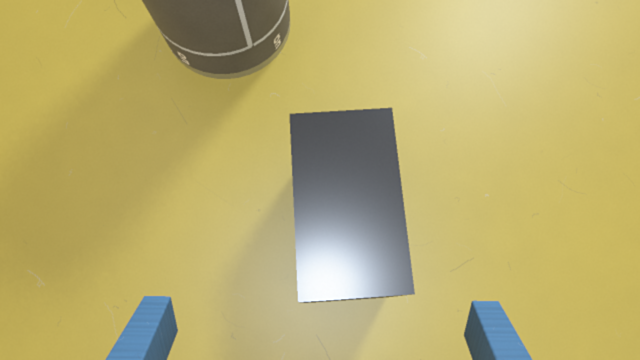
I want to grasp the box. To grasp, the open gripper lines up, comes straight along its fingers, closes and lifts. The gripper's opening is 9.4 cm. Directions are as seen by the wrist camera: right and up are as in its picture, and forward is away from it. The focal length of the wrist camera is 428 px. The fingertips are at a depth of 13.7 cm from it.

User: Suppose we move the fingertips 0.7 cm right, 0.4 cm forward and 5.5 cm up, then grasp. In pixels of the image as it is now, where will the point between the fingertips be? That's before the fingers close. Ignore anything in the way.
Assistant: (341, 146)

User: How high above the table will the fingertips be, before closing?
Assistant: 6.2 cm

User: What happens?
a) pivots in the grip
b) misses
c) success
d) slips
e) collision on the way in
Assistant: c
